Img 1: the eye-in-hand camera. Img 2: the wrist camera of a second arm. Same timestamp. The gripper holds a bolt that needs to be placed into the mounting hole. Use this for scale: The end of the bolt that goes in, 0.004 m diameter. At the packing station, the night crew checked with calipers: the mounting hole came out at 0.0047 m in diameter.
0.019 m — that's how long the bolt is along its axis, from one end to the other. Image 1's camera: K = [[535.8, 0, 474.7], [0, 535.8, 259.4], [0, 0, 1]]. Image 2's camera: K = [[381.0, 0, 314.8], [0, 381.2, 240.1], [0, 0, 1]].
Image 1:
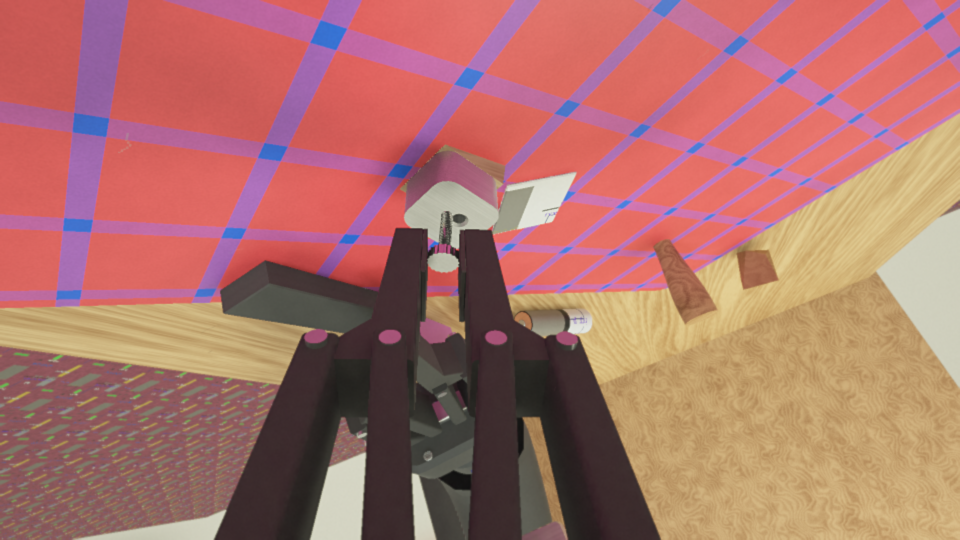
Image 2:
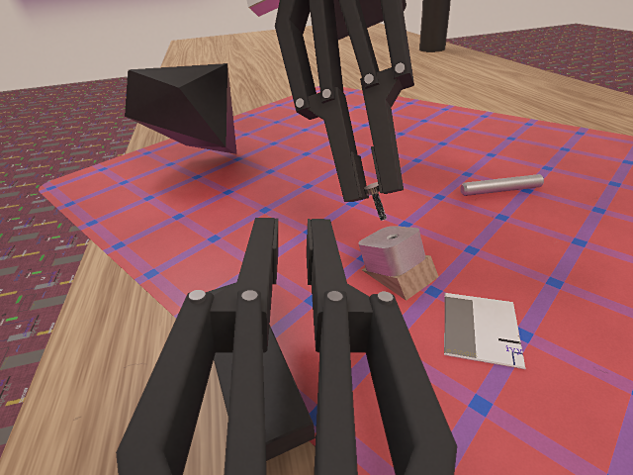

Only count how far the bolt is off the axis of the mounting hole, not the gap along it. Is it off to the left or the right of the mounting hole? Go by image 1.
left
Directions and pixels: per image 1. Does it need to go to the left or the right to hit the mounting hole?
right
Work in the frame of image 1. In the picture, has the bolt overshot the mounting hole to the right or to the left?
It has overshot to the left.
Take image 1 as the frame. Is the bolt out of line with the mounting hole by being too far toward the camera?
Yes
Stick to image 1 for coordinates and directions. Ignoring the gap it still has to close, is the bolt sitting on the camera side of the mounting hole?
Yes
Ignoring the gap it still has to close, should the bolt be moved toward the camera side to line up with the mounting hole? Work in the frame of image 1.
No
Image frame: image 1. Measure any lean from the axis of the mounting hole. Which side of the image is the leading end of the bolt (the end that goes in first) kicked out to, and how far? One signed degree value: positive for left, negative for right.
-3°
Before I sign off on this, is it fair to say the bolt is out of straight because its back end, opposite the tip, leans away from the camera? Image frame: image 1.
Yes
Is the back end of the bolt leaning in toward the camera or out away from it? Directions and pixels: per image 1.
away
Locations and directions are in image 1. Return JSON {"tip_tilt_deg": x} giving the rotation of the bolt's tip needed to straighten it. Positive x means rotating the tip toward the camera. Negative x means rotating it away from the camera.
{"tip_tilt_deg": -3}
